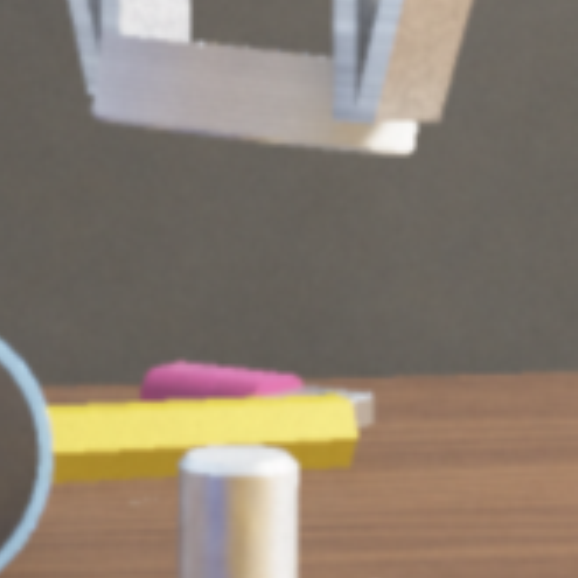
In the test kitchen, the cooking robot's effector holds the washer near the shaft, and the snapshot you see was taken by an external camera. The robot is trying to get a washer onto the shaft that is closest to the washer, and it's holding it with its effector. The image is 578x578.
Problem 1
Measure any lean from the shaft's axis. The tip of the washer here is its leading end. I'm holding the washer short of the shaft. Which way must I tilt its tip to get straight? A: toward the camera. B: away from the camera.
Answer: B
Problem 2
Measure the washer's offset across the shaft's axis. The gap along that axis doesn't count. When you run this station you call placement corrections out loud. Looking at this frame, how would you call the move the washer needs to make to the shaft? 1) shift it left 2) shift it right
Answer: 1
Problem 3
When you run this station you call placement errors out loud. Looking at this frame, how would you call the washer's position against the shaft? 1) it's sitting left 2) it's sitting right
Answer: 2
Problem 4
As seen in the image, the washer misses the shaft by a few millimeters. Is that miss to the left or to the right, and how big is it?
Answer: To the right, 0.6 mm
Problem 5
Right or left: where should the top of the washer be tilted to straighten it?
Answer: left
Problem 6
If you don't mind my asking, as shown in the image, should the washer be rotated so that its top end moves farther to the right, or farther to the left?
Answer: Its top end should move 5.6° farther to the left.
